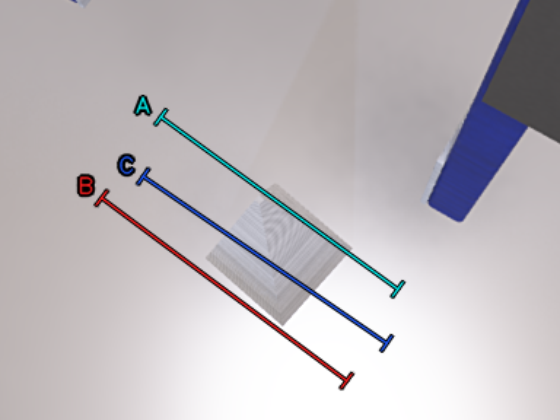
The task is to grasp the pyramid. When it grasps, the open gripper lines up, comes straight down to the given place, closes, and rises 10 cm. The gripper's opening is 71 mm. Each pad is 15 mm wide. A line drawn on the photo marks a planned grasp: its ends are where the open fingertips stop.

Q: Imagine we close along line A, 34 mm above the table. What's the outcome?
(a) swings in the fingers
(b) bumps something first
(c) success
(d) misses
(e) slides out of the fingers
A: c
